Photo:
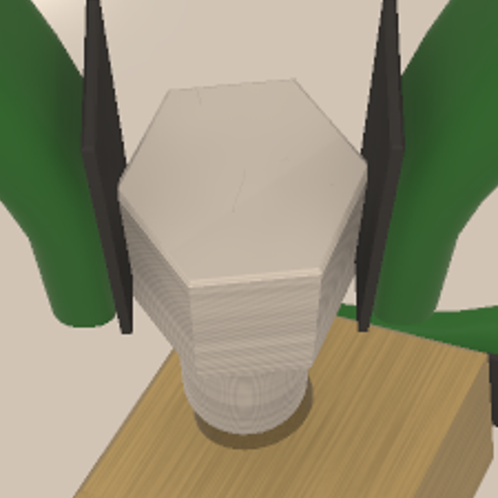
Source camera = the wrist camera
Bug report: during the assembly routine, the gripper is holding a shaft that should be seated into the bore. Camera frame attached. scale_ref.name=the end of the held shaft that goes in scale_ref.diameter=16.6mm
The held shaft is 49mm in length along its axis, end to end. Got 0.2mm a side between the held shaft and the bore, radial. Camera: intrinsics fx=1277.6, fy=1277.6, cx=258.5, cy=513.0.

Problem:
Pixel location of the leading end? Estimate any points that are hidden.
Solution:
(245,379)
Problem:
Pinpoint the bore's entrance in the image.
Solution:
(253,400)
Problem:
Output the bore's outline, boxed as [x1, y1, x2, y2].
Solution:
[193, 354, 313, 449]
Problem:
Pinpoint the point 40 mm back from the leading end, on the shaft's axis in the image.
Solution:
(243,225)
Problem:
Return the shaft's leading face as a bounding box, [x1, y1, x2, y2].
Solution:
[191, 331, 298, 429]
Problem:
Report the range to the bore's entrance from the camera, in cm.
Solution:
17.8 cm
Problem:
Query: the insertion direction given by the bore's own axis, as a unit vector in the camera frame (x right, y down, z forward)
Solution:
[0.18, 0.56, 0.81]
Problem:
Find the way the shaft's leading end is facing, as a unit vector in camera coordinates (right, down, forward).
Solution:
[-0.01, 0.30, 0.95]
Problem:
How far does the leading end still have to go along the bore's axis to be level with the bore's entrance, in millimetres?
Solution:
5.7 mm
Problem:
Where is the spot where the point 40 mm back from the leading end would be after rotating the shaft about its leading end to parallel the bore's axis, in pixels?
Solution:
(175,143)
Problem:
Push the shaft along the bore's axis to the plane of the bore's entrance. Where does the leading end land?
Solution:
(253,406)
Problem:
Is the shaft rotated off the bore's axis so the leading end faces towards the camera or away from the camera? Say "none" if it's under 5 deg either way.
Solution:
away
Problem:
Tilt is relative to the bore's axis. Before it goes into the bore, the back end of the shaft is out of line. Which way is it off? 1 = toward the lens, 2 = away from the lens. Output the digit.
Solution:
1
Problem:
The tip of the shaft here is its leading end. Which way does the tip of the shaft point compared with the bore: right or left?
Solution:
Left
